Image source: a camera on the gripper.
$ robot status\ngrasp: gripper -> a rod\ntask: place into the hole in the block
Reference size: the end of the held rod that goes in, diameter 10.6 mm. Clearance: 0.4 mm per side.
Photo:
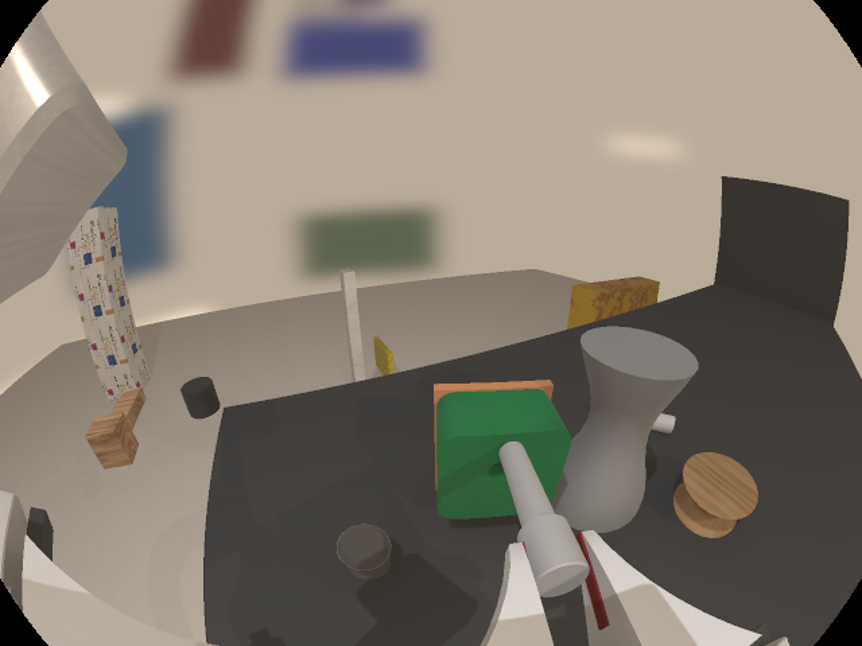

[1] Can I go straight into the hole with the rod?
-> Not yet. Tilt the rod's tail end 3° left and 12° away from the camera, pivoting on its tip. Shift the rod 6 mm left and 12 mm away from the camera. Then slide it straight in.
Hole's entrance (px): (500, 471)
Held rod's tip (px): (511, 452)
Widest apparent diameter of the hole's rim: 26 px
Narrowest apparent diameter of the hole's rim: 17 px
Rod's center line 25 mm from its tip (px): (526, 488)
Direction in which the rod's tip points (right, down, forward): [0.03, -0.13, 0.99]
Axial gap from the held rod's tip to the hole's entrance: 2 mm
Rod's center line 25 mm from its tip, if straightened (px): (525, 499)
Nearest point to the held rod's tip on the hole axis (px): (501, 475)
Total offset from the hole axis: 14 mm
